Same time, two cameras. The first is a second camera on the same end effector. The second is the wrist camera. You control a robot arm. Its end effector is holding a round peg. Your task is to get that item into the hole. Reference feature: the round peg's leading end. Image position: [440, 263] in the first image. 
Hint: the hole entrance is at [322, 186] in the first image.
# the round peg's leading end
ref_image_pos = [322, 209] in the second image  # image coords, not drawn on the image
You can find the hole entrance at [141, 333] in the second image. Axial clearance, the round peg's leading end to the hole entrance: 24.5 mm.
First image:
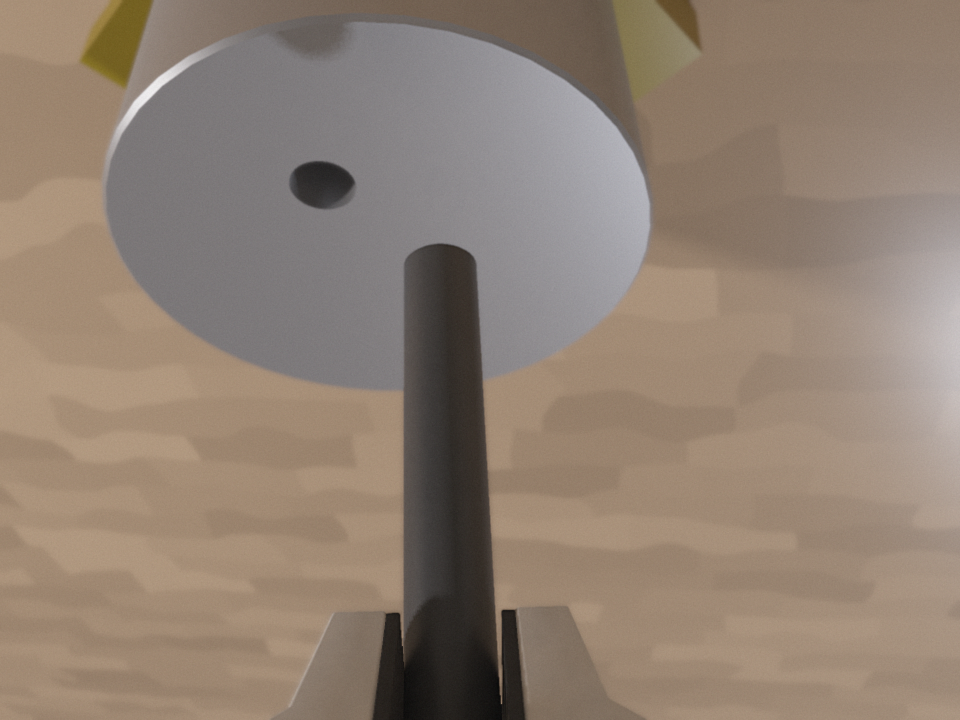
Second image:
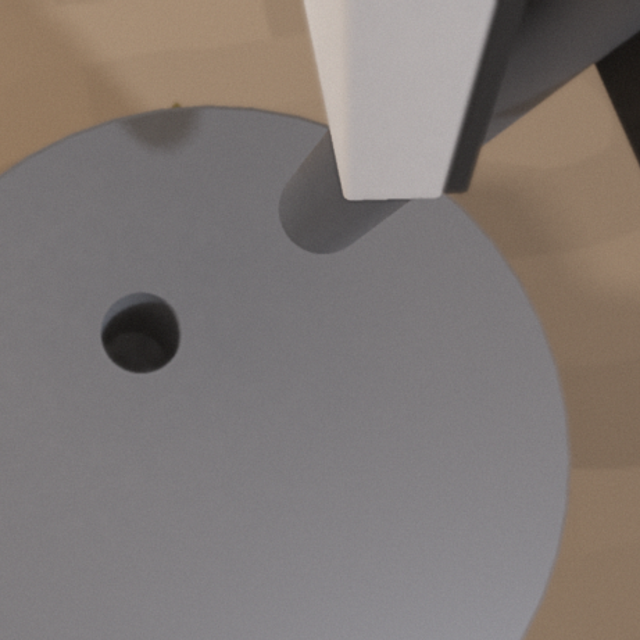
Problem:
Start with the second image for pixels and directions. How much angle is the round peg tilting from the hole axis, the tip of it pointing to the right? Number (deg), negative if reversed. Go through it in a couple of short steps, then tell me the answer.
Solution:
Tip at [322, 209]
50 mm back along its center line: [485, 50]
If it were straight, that would be at [475, 11]
The difference has a component of 10.1 px to the right
At about 15.66 px/mm, that's 10.1 / 15.66 = 0.6 mm
Its tail end leans asin(0.6 / 50) = 1° that way, so its tip points to the left
So: -1
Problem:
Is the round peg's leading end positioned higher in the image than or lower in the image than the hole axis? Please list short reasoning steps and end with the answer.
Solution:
Tip at [322, 209], hole at [141, 333]
Gap along the axis ≈ 24.5 mm
Pushed straight in, it lands at [285, 258]
Its miss has a component of 74.2 px toward the top of the picture
Scale that way ≈ 7.72 px/mm
Offset = 74.2 / 7.72 = 9.6 mm
So: higher
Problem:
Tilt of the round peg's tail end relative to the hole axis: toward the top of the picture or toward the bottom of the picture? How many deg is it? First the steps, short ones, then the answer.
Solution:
Tip at [322, 209]
50 mm back along its center line: [485, 50]
If it were straight, that would be at [475, 11]
The difference has a component of 38.7 px toward the bottom of the picture
At about 15.47 px/mm, that's 38.7 / 15.47 = 2.5 mm
Its tail end leans asin(2.5 / 50) = 3° that way, so its tip points toward the top of the picture
So: down, 3°
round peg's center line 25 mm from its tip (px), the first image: [444, 433]
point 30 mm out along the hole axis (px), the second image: [152, 290]
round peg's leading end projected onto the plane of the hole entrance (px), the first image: [438, 137]
